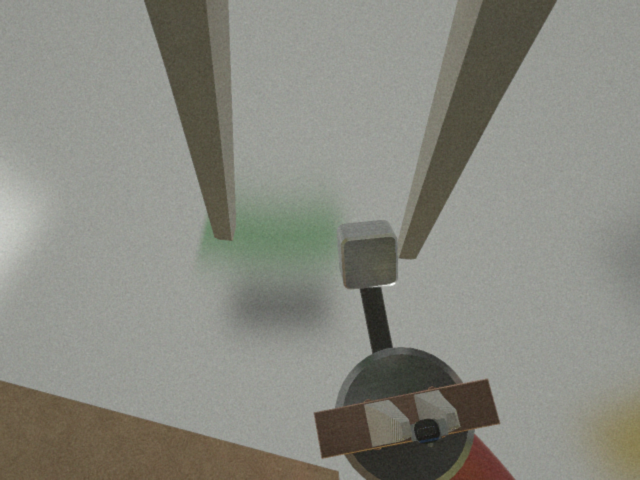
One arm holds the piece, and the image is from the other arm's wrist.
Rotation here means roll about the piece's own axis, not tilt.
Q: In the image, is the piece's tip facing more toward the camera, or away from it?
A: Toward

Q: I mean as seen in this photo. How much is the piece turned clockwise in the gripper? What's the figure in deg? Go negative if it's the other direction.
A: 0
